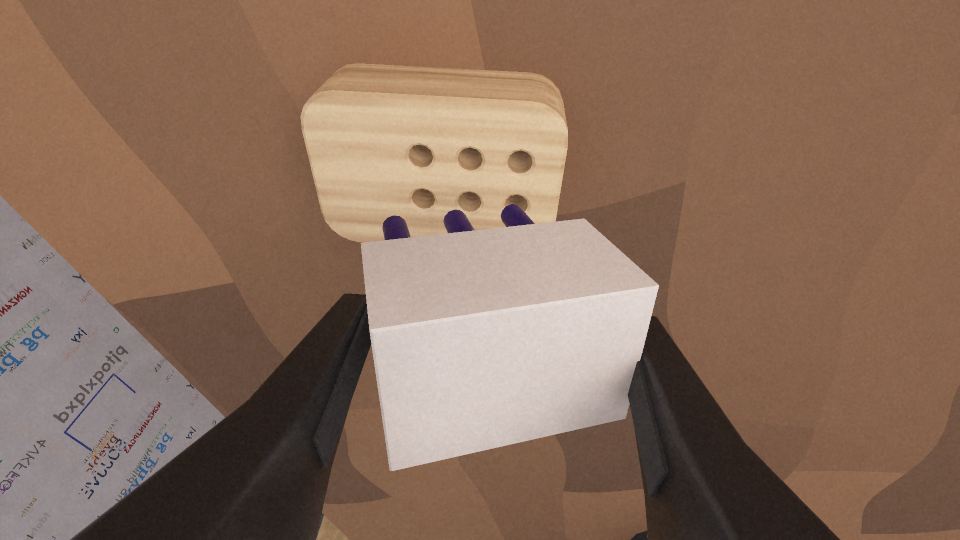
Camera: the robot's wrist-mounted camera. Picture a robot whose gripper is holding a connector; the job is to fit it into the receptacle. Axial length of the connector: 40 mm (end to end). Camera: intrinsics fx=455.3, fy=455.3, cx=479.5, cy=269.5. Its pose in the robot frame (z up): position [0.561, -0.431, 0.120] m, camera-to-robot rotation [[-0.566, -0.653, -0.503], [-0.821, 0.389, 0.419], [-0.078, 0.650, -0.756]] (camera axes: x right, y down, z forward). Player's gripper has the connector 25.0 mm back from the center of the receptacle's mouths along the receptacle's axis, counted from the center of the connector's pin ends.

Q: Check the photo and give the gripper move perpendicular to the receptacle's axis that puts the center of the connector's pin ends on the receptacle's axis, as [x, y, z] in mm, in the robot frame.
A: [0.4, -0.9, 0.0]
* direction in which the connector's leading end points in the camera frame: [-0.26, -0.50, 0.83]
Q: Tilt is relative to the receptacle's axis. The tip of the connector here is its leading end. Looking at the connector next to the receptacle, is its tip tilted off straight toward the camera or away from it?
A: Its tip is tilted off away from the camera.
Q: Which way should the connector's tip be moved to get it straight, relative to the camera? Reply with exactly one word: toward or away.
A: toward
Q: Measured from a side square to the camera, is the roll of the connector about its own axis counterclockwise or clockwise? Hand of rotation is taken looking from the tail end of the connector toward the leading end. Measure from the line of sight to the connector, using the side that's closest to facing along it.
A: clockwise
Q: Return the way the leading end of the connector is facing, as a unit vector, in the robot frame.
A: [0.06, 0.37, -0.93]
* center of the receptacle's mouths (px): x=469, y=182
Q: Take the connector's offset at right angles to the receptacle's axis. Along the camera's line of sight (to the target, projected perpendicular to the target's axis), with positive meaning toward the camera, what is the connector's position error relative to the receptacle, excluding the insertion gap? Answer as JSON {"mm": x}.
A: {"mm": -0.9}
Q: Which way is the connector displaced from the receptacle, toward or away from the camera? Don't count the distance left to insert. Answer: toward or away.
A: away
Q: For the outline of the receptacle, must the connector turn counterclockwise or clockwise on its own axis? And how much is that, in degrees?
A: 0°
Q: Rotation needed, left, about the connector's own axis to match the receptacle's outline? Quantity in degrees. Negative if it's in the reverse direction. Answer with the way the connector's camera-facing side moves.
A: 0
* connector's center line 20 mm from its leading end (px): x=480, y=299
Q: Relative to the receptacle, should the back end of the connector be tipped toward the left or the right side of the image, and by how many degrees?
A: Toward the left side, 17 degrees
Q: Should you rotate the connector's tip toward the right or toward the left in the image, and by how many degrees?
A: Toward the right, 17°
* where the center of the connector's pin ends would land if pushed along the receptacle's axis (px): x=467, y=185
